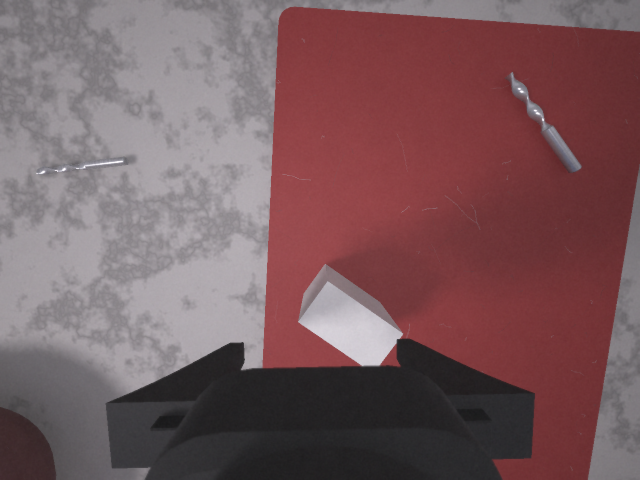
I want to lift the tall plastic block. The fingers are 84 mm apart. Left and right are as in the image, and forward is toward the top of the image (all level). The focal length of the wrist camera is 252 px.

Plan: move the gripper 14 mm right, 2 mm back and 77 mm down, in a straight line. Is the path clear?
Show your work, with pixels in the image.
Path of the gripper's tip: (320, 350) to (336, 305)
Height above the table: 86 mm to 9 mm
After 25 mm, a finger hits the tall plastic block at (392, 325).
Answer: No
